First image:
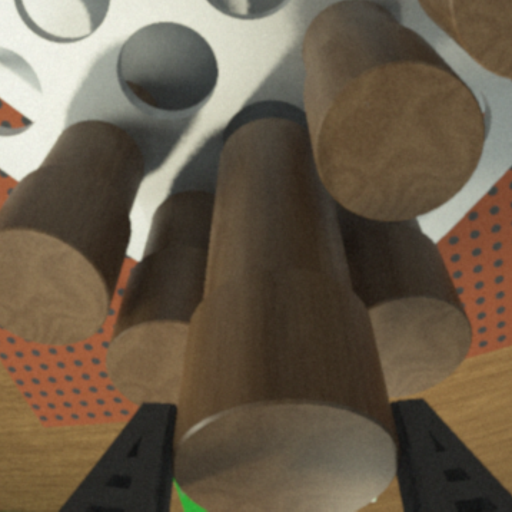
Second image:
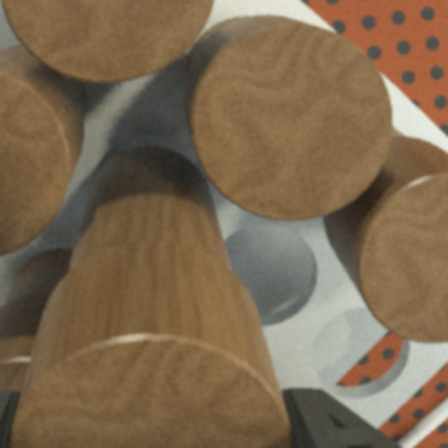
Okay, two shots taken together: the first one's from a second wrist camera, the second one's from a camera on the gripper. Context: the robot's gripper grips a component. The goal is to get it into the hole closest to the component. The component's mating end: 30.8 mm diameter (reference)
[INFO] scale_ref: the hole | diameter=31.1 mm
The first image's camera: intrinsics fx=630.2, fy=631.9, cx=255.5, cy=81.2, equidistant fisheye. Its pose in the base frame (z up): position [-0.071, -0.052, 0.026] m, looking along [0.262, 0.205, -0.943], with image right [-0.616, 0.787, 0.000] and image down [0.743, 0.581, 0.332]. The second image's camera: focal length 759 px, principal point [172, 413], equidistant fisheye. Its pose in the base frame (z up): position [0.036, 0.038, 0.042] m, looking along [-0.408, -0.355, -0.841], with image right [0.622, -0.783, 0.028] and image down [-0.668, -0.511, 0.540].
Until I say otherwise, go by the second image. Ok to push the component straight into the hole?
Yes. It's lined up and straight, so slide it straight in.
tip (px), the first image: [271, 166]
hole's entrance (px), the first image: [270, 146]
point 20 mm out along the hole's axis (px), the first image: [272, 176]
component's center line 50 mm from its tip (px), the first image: [277, 268]
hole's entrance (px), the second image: [149, 191]
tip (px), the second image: [149, 206]
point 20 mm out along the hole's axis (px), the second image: [150, 214]
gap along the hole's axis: 13.8 mm
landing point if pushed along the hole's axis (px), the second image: [149, 191]
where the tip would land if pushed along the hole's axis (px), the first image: [270, 146]
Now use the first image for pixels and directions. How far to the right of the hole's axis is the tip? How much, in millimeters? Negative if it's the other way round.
0.0
